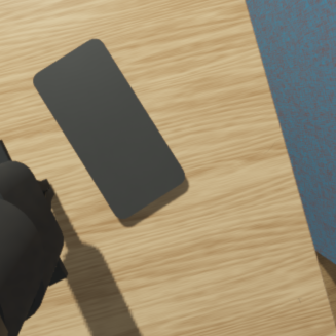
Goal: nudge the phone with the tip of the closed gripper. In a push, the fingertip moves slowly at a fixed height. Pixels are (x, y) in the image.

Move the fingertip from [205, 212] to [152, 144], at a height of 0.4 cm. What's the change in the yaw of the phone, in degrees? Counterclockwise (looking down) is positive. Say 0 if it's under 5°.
9
